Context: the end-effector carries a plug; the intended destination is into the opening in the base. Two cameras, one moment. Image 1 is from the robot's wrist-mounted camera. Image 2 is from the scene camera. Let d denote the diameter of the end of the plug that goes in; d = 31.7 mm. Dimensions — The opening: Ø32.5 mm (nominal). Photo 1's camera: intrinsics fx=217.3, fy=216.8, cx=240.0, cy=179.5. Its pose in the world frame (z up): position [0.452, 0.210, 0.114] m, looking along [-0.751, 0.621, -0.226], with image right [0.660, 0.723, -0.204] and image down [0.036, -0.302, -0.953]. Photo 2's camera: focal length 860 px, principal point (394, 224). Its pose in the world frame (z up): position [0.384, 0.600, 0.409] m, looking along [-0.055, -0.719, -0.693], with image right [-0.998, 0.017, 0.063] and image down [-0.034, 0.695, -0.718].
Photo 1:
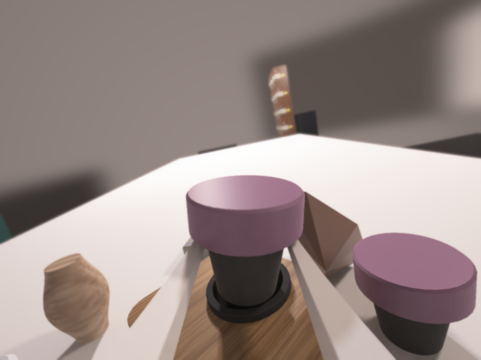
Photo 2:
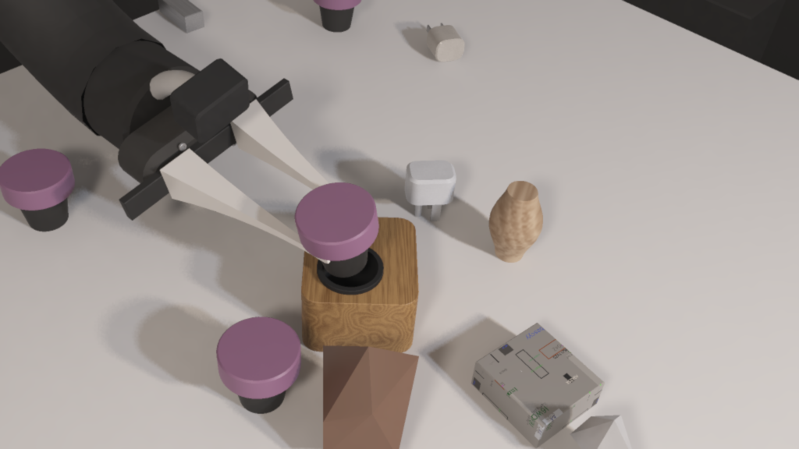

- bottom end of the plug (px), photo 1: (246, 281)
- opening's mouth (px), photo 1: (247, 280)
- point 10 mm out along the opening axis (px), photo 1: (242, 261)
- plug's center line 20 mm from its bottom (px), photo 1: (245, 240)
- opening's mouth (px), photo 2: (350, 266)
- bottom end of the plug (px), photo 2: (345, 259)
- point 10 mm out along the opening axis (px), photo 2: (350, 254)
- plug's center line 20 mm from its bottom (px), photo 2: (340, 237)
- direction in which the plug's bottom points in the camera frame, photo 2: [0.08, 0.63, 0.77]
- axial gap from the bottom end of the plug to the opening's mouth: 2.5 mm
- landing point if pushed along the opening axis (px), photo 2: (345, 262)
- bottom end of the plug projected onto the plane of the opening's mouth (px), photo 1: (247, 286)

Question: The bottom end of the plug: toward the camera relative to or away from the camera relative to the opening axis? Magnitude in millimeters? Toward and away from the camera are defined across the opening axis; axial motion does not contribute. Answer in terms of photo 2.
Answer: 2.9 mm away

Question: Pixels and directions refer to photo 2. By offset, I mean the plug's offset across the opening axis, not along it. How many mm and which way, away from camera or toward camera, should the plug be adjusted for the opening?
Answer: 2.9 mm toward the camera.

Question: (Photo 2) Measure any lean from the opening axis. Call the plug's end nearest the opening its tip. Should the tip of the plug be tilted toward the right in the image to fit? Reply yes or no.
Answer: no

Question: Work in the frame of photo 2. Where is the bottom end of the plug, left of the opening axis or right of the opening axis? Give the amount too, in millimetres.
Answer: 3.1 mm left

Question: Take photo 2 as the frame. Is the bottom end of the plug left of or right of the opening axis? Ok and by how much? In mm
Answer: 3.1 mm left

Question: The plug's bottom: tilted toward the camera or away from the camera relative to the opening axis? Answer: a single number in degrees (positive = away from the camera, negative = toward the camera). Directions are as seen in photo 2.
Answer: 7
